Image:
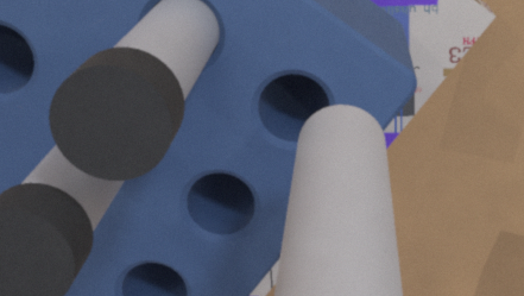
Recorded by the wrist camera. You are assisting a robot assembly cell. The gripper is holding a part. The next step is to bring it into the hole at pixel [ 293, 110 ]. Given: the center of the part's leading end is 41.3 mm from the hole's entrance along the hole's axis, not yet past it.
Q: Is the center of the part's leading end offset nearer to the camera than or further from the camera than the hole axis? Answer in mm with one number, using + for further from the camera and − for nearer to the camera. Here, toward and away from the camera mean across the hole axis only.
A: -9
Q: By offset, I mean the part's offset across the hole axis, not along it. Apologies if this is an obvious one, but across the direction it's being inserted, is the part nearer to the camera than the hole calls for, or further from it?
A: nearer
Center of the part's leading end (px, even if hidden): (341, 144)
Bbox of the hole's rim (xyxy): [257, 76, 329, 144]
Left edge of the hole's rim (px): (257, 106)
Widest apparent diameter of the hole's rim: 73 px
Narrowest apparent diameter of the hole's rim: 68 px
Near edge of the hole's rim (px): (296, 76)
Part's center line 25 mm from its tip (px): (340, 194)
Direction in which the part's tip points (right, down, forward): [0.04, -0.35, 0.94]
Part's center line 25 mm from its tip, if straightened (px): (340, 194)
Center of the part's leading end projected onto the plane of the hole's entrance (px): (343, 85)
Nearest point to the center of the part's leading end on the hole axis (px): (281, 174)
